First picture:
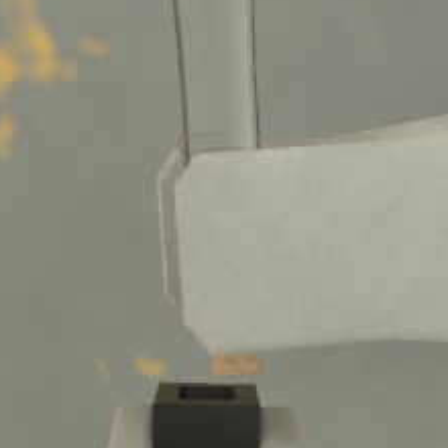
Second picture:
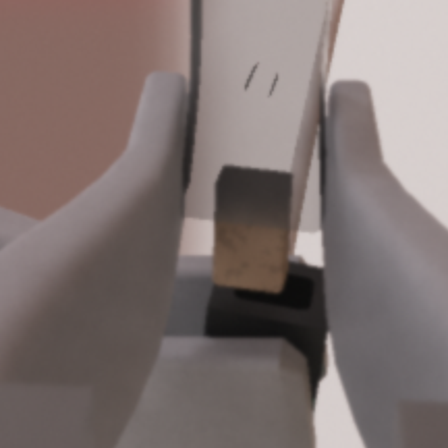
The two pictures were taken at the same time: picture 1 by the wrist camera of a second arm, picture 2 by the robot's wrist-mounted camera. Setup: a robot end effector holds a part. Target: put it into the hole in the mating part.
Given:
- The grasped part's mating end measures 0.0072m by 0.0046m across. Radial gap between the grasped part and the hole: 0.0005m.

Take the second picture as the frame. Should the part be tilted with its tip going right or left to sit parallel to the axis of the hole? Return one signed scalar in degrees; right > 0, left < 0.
-4
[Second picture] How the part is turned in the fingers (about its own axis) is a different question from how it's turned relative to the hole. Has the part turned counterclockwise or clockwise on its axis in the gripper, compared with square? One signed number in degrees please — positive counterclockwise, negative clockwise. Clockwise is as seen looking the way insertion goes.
-9
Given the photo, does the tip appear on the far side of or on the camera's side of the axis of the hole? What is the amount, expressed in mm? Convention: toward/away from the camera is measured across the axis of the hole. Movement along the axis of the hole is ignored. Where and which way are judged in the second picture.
2.6 mm to the camera's side
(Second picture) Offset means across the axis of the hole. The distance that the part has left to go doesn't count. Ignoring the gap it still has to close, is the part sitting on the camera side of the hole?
Yes
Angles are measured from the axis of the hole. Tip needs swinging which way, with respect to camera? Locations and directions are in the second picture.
Away from the camera.
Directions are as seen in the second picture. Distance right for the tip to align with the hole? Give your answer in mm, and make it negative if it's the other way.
2.7
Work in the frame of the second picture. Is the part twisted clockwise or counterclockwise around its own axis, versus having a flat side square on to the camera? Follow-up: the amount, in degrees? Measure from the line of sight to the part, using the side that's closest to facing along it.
9° clockwise
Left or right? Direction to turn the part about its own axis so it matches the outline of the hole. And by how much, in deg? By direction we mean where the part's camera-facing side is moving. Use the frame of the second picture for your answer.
1° right
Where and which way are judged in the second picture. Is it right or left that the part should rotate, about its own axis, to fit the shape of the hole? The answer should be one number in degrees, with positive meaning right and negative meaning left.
1
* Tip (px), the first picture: (237, 366)
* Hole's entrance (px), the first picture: (207, 393)
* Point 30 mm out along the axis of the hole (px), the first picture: (214, 82)
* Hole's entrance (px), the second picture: (274, 287)
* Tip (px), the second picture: (250, 276)
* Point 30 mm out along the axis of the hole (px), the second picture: (311, 33)
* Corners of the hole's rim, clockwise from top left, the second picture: (240, 264), (315, 278), (309, 312), (231, 297)
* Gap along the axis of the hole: 3.1 mm
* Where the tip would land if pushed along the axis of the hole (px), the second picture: (247, 300)
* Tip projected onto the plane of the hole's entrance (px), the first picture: (236, 398)
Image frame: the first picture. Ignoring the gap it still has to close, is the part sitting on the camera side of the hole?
Yes
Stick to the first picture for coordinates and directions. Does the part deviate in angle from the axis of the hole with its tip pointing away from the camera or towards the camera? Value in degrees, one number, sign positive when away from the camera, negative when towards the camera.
5
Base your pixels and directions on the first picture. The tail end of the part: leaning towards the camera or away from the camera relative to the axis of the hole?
Towards
